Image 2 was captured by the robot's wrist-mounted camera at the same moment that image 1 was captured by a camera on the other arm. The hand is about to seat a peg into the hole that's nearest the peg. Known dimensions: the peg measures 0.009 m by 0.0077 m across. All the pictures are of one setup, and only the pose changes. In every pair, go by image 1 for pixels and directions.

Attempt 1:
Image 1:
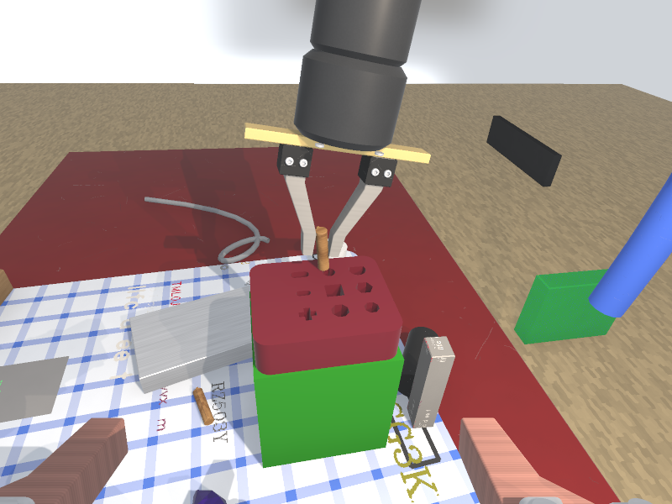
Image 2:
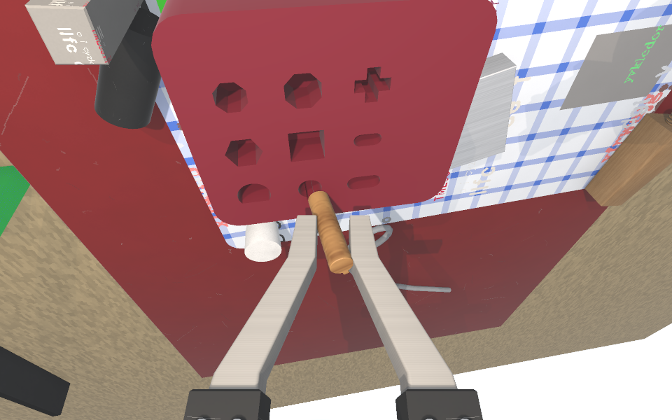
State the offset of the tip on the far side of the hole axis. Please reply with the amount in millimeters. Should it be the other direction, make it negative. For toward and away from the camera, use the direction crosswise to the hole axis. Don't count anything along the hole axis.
4.1

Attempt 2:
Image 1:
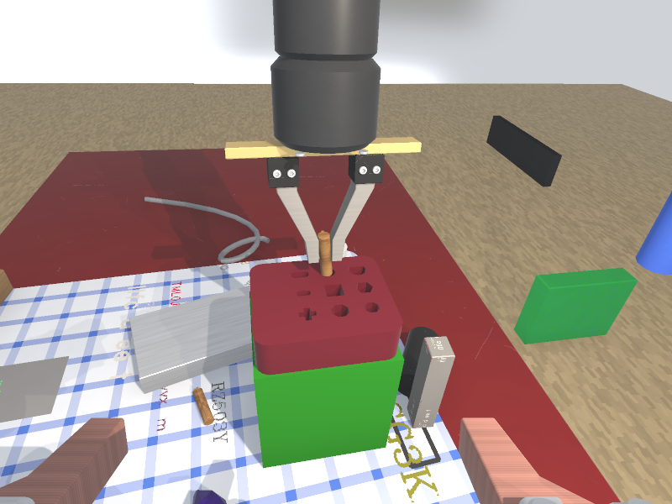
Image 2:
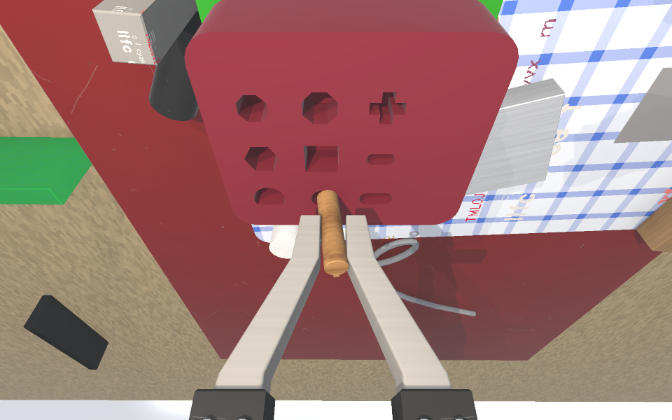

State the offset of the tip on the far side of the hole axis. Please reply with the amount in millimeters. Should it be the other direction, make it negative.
-1.7
